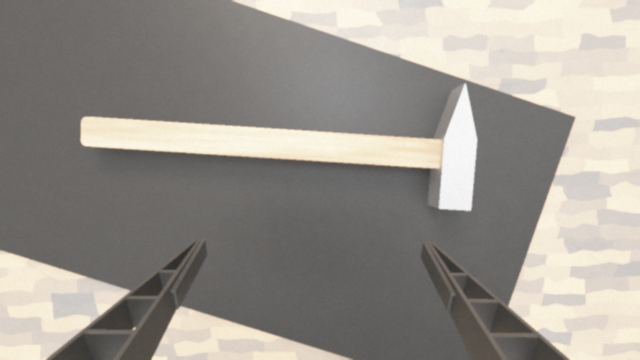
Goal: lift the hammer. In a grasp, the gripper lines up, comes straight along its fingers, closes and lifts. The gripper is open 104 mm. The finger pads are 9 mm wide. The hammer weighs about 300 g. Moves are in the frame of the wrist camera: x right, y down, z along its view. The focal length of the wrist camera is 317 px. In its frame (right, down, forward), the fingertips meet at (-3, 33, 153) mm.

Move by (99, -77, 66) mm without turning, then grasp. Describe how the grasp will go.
It's held firmly, and lifts cleanly.

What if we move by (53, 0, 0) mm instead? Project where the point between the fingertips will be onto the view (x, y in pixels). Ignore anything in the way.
(424, 248)
